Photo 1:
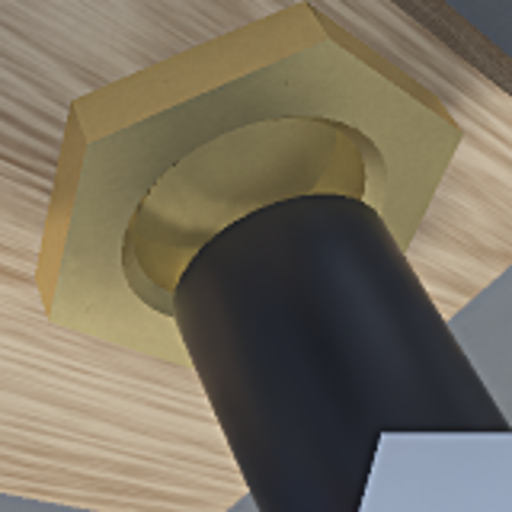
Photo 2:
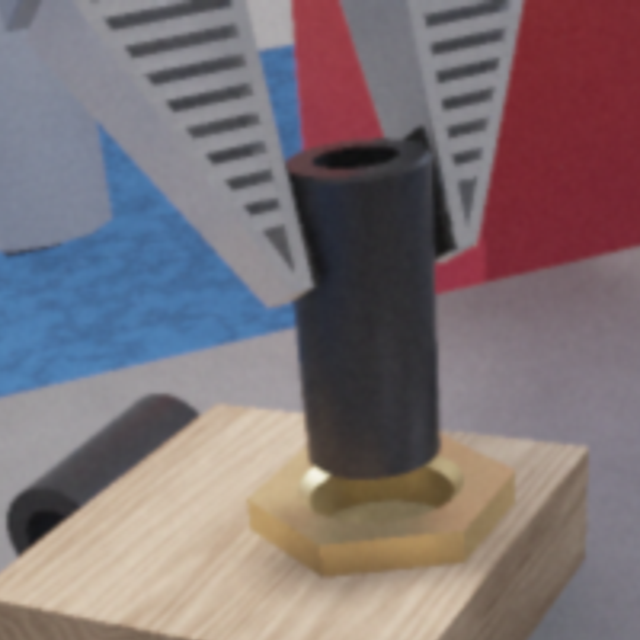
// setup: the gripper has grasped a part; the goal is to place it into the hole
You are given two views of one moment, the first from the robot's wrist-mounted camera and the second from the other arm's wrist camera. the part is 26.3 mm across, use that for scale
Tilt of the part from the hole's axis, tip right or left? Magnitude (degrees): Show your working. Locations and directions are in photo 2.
Tip at (373, 450)
50 mm back along its center line: (357, 185)
If it were straight, that would be at (357, 185)
The difference has a component of 0.1 px right
At about 5.72 px/mm, that's 0.1 / 5.72 = 0.0 mm
Its rear end leans asin(0.0 / 50) = 0° that way
Final answer: 0°
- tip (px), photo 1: (282, 279)
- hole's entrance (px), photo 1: (258, 226)
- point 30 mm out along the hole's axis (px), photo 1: (366, 432)
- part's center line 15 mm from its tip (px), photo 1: (336, 381)
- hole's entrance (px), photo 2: (380, 484)
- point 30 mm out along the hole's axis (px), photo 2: (371, 337)
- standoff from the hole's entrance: 7.5 mm
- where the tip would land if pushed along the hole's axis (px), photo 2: (376, 485)
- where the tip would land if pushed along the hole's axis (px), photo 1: (259, 232)
